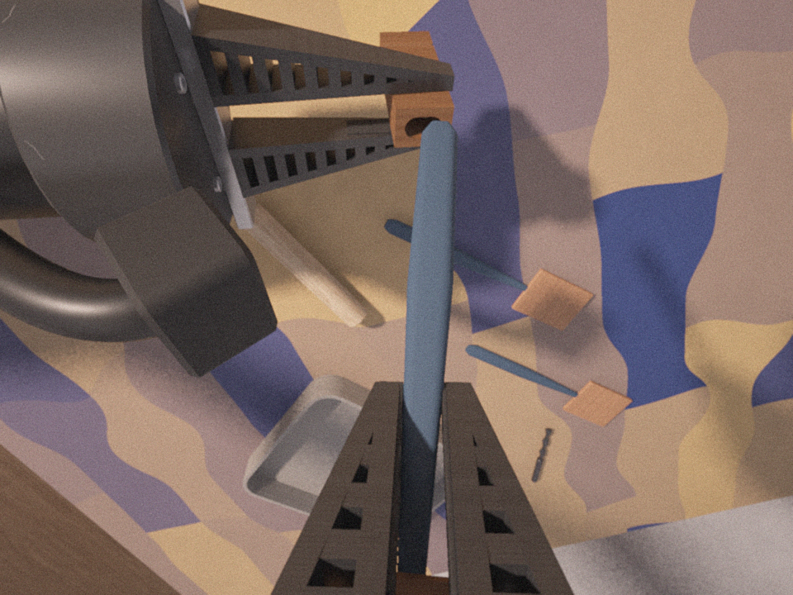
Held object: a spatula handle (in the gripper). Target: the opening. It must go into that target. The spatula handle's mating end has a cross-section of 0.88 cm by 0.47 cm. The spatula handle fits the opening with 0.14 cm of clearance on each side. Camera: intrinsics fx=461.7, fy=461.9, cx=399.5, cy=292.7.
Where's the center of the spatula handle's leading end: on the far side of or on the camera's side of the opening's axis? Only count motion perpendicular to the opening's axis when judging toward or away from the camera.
Camera's side
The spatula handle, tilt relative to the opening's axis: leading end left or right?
Right
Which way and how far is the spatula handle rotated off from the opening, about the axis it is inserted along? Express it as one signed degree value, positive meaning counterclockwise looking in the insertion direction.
+4.6°
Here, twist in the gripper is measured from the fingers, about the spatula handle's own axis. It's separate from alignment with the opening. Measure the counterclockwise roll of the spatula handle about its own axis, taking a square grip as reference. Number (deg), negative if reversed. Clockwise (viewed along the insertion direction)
0.0
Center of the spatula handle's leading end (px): [440, 125]
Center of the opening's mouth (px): [423, 127]
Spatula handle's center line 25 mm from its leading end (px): [435, 200]
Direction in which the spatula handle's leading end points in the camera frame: [0.09, -0.84, 0.53]
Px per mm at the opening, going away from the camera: 2.8
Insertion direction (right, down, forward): [-0.13, -0.81, 0.57]
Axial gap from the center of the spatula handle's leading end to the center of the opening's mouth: 24.0 mm
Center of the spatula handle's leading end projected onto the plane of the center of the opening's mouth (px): [424, 73]
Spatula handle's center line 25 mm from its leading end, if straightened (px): [461, 196]
